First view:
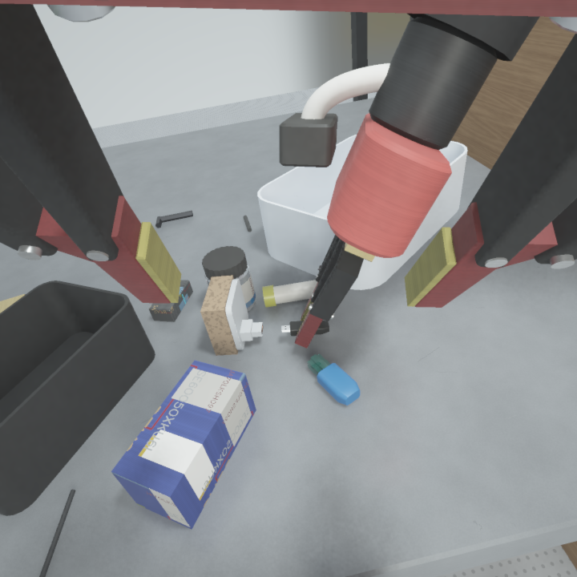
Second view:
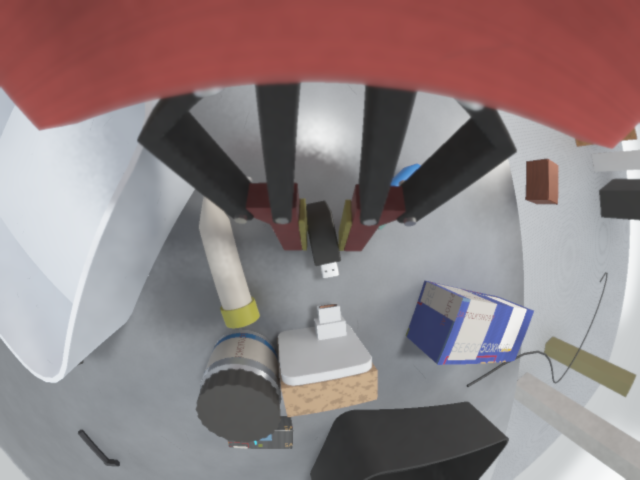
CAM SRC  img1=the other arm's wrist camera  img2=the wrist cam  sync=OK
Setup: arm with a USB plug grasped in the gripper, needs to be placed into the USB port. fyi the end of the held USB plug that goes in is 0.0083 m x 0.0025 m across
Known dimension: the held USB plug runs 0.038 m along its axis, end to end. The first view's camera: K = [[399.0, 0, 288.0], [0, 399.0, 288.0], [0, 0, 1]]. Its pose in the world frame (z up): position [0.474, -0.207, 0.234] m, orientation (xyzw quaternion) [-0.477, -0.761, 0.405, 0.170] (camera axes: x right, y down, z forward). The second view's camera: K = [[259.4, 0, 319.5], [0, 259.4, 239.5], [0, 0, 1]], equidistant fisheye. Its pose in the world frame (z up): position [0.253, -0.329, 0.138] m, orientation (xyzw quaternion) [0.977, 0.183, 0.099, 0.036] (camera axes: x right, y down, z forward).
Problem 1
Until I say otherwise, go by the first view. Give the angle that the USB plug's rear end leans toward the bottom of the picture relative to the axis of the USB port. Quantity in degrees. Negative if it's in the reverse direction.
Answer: 0
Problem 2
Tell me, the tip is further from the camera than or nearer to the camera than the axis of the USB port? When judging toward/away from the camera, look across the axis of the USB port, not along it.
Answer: nearer
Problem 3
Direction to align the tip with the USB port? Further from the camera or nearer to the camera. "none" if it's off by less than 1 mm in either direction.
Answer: further
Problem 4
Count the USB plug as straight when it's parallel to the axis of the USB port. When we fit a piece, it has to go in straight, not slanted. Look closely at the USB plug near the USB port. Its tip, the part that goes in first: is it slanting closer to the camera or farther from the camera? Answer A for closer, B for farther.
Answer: A
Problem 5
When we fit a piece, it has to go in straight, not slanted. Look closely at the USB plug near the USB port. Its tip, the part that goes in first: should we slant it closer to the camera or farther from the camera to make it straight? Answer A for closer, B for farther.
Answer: B
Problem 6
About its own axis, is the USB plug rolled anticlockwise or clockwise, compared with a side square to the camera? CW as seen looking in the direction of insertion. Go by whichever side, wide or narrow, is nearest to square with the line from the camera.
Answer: anticlockwise
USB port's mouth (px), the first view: x=262, y=329
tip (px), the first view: x=281, y=329
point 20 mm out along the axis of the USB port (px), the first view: x=286, y=327
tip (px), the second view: x=330, y=276
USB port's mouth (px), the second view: x=328, y=306
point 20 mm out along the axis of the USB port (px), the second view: x=324, y=269
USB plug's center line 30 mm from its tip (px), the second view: x=318, y=217
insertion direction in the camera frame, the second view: [0.09, 0.99, 0.12]
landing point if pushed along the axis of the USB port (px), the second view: x=333, y=306
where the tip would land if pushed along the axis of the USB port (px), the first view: x=261, y=330
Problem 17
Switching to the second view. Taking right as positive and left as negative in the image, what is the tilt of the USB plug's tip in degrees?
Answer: 6°
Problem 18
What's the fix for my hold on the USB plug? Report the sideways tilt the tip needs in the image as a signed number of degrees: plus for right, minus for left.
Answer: -6°
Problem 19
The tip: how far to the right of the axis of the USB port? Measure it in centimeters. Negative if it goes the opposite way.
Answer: 0.26
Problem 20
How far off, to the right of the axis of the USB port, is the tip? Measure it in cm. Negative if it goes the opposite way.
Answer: 0.26
